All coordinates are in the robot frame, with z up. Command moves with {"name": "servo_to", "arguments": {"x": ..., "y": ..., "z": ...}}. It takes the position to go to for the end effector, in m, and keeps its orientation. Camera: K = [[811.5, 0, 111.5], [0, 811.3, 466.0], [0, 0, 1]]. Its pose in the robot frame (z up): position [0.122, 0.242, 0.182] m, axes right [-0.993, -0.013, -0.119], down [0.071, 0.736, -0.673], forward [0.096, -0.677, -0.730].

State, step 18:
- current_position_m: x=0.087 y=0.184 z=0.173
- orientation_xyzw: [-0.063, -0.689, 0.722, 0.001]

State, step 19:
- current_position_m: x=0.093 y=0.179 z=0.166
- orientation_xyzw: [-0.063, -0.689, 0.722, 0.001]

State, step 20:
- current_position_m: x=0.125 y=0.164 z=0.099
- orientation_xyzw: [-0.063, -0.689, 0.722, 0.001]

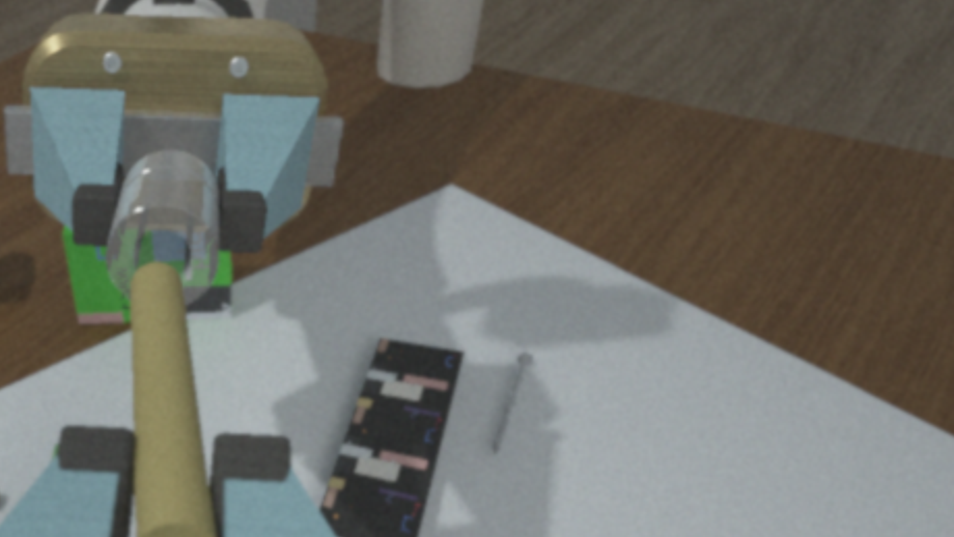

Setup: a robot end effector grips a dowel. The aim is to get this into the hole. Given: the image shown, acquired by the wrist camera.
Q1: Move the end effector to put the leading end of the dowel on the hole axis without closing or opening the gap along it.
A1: {"name": "servo_to", "arguments": {"x": 0.125, "y": 0.165, "z": 0.096}}

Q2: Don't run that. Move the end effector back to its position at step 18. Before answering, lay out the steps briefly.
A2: Now at x=0.125 y=0.164 z=0.099
Move by x=-0.038 y=0.020 z=0.074
x: 0.125 - 0.038 = 0.087
y: 0.164 + 0.020 = 0.184
z: 0.099 + 0.074 = 0.173
=> {"name": "servo_to", "arguments": {"x": 0.087, "y": 0.184, "z": 0.173}}

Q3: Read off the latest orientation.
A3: [-0.063, -0.689, 0.722, 0.001]
